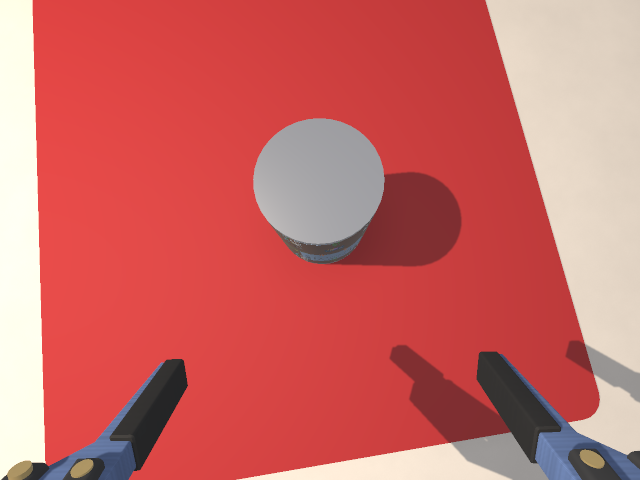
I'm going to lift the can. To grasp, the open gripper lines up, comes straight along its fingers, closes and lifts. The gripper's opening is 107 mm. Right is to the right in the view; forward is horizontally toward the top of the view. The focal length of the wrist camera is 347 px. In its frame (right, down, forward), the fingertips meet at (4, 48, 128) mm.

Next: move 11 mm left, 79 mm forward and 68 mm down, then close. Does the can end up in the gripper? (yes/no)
yes
